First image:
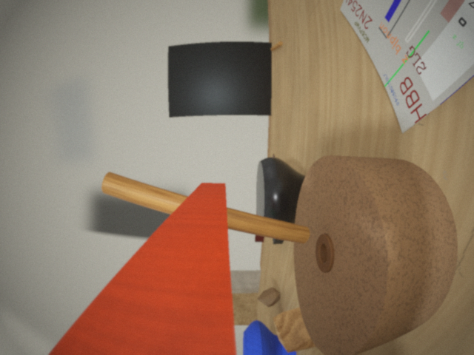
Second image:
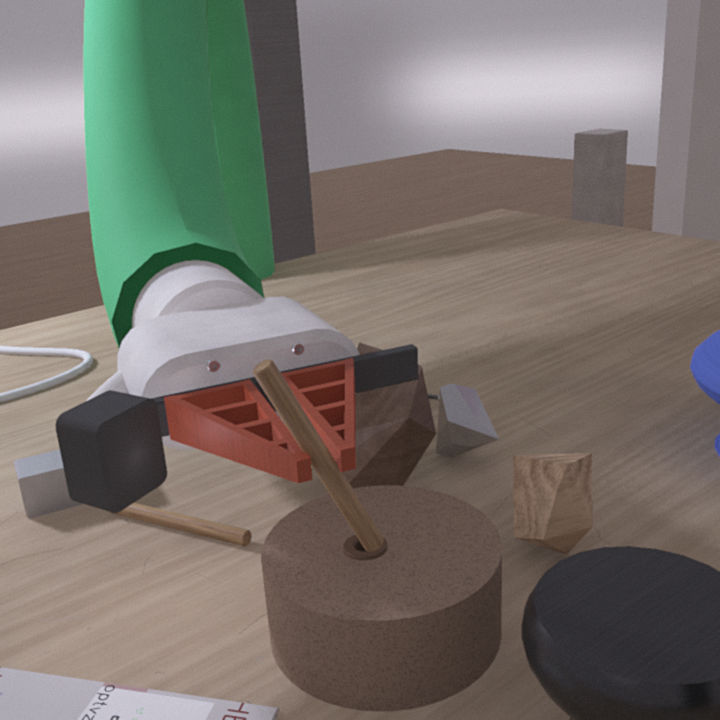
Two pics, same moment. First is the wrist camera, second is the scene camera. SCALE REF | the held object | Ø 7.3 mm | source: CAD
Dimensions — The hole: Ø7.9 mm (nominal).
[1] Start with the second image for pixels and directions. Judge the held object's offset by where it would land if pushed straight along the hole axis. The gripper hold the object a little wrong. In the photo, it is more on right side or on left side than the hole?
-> Right side
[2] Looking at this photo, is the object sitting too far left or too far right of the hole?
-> It's sitting too far right.
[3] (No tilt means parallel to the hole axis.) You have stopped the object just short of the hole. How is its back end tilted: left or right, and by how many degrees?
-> Left, 24°
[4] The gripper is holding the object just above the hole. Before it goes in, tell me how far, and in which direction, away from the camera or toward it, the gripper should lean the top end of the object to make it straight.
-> 6 degrees, away from the camera
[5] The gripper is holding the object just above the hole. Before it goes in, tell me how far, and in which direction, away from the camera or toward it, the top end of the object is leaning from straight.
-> 6 degrees, toward the camera
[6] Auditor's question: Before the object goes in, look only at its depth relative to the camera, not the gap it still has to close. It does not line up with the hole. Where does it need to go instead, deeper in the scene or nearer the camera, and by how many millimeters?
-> Deeper in the scene, 9.1 mm
